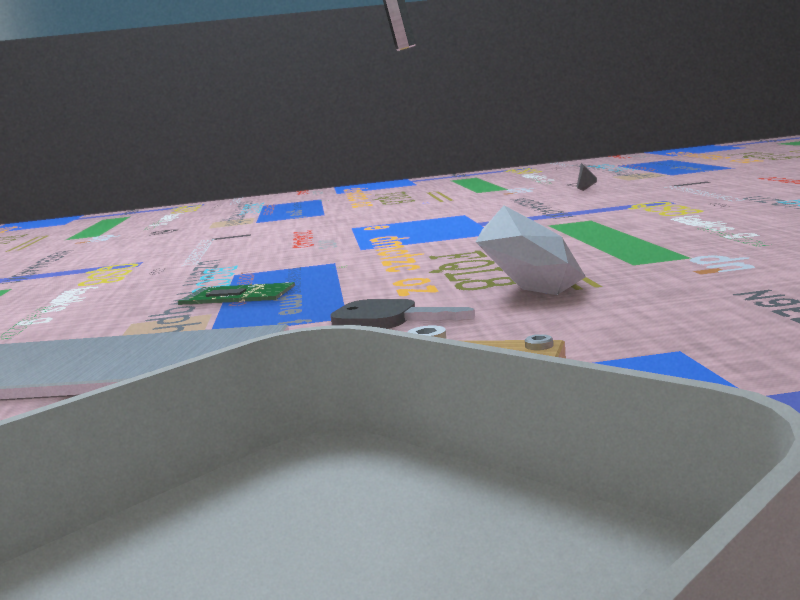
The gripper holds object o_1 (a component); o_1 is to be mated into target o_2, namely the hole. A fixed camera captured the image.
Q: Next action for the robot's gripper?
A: Swing the component's top 10° to the right and 5° away from the viewer, pivoting on its tip. Roll it 3° clockwise, as seen from its top. Shift the component 1.6 mm to the left and 2.3 mm toward the viewer. Then guide it straight in.
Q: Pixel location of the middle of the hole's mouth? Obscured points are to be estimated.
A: (426, 330)
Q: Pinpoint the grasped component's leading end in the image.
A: (406, 48)
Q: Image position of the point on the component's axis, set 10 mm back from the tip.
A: (394, 2)
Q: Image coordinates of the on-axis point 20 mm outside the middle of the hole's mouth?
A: (418, 249)
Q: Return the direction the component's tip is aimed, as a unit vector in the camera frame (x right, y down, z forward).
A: [0.27, 0.91, 0.30]
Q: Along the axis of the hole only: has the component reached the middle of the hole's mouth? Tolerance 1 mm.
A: No
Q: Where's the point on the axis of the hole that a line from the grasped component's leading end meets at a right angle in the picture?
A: (399, 48)
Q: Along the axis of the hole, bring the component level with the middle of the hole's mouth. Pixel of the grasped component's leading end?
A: (432, 327)
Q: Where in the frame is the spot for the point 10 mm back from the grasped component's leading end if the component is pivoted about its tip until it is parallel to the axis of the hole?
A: (402, 1)
